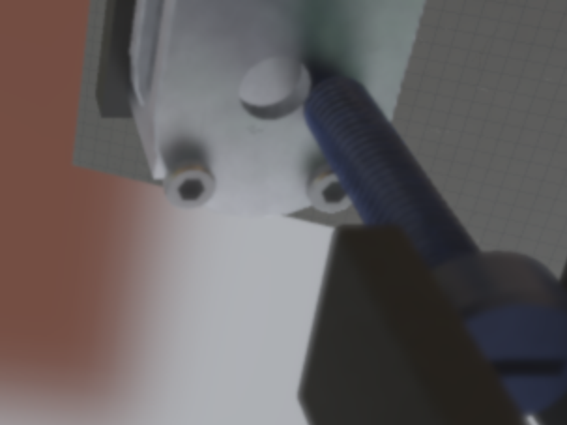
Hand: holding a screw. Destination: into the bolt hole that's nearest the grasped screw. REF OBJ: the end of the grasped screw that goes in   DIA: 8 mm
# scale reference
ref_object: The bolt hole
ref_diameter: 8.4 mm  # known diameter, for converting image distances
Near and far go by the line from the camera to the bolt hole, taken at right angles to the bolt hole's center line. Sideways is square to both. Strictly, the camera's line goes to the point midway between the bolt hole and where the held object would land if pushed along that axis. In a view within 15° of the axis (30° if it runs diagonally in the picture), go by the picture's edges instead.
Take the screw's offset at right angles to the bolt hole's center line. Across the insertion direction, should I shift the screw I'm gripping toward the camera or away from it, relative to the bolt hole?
I should shift it toward the camera.
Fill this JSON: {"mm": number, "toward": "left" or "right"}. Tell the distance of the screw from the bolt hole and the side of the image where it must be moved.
{"mm": 5, "toward": "left"}
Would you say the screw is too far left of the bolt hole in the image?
No
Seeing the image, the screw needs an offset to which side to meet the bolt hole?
The left
